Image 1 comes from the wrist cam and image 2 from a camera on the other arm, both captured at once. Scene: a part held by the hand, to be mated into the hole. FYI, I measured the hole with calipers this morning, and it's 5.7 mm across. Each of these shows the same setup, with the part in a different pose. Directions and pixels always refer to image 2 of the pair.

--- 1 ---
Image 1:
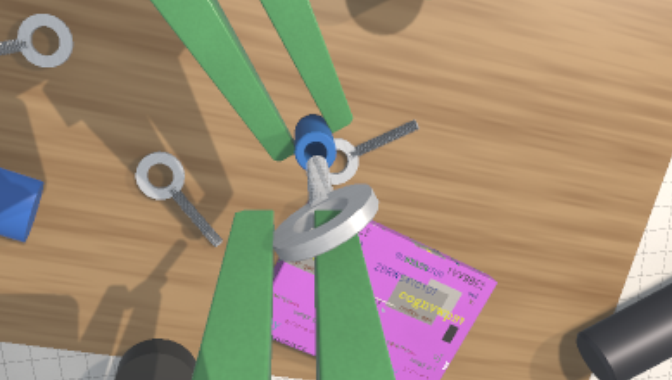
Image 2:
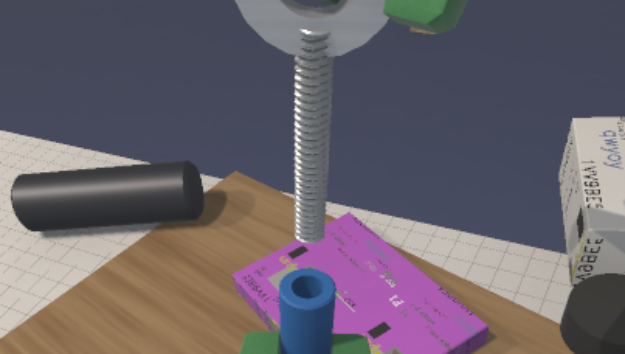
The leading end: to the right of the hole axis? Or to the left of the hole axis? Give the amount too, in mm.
right, 0.1 mm
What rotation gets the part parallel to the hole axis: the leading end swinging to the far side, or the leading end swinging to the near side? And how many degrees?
0 deg
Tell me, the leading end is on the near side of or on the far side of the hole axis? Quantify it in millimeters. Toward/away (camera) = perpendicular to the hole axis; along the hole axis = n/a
far side, 0.2 mm
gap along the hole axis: 11.6 mm

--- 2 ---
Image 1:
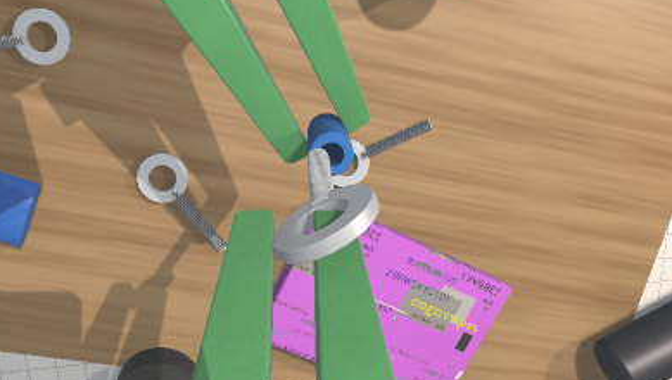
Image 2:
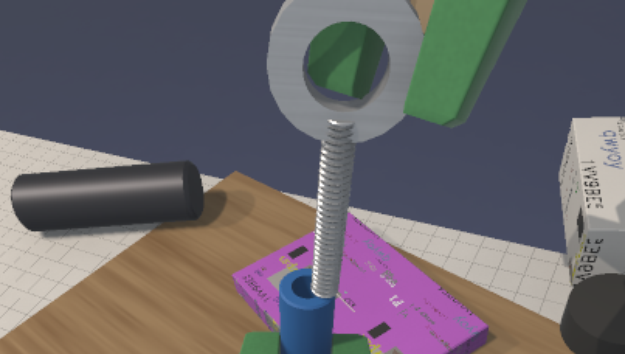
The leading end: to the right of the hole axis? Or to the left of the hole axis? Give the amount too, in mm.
right, 3.0 mm
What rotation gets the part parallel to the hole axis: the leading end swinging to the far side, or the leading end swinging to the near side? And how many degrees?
far side, 3 deg
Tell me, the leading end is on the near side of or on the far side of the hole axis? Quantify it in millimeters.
near side, 0.8 mm
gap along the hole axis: 0.3 mm

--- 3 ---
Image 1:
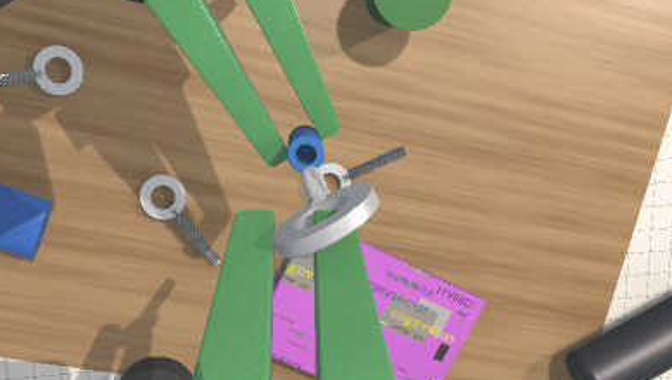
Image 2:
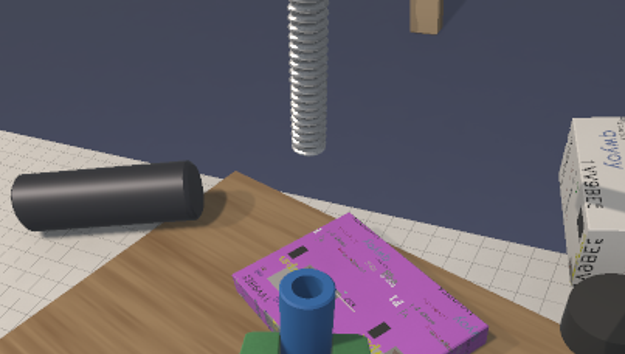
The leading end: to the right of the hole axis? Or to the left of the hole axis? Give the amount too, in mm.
left, 0.3 mm
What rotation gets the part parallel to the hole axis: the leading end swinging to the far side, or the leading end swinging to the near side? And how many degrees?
far side, 1 deg
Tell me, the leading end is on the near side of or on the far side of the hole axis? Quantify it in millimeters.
far side, 1.4 mm
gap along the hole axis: 26.4 mm

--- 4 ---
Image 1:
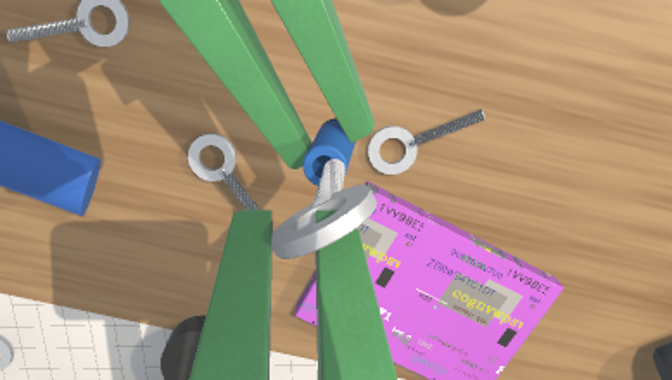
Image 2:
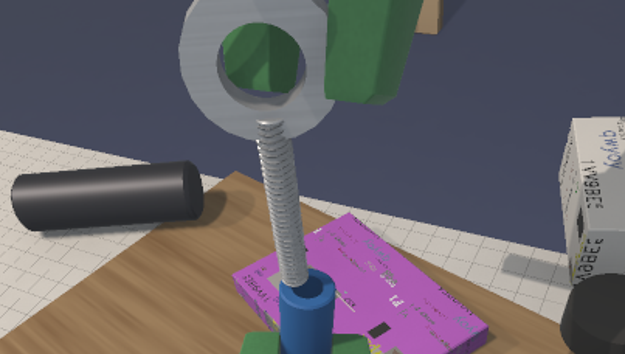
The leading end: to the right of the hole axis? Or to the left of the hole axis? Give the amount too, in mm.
left, 2.2 mm
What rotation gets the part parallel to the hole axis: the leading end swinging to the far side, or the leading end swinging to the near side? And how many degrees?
near side, 3 deg
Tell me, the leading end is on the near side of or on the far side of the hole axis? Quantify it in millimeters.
far side, 1.1 mm
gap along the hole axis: 1.1 mm

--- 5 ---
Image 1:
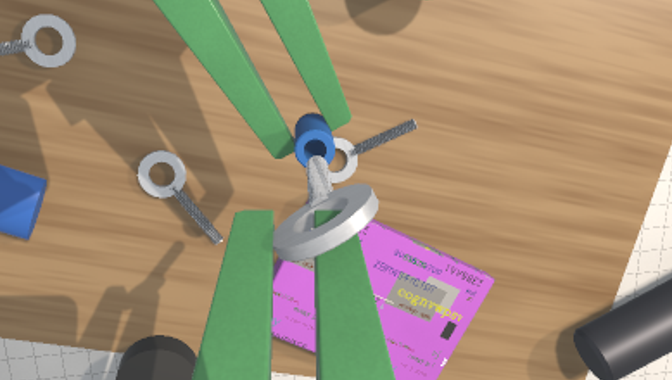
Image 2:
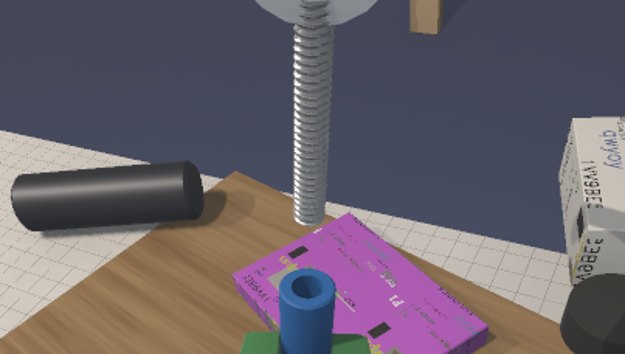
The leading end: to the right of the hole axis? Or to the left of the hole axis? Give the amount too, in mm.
0.0 mm
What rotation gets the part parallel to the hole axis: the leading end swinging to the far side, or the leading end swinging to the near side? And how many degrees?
0 deg
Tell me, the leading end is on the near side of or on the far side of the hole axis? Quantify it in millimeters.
0.0 mm
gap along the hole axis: 15.2 mm

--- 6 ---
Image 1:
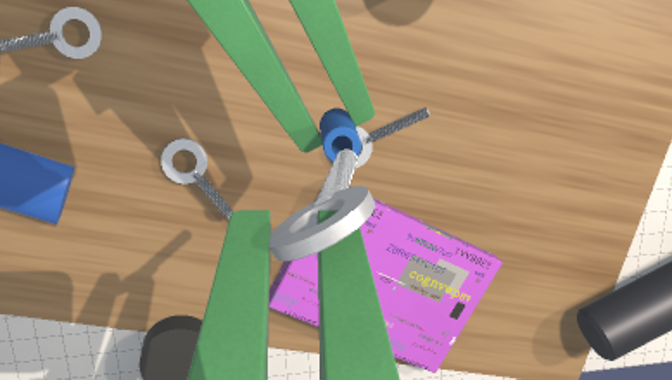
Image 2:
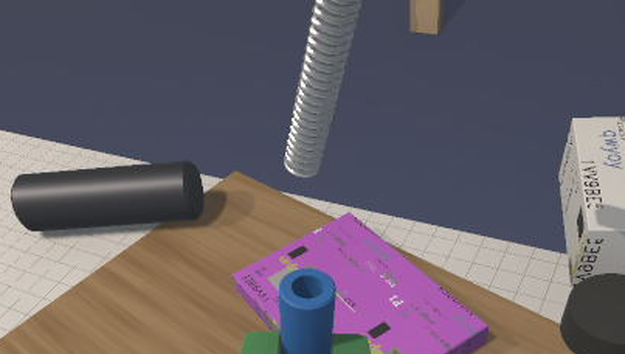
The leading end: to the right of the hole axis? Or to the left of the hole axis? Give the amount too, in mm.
left, 1.3 mm
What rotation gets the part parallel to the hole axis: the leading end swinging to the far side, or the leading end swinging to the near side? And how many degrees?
near side, 5 deg
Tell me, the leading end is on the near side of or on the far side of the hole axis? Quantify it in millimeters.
near side, 4.0 mm
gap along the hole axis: 26.9 mm
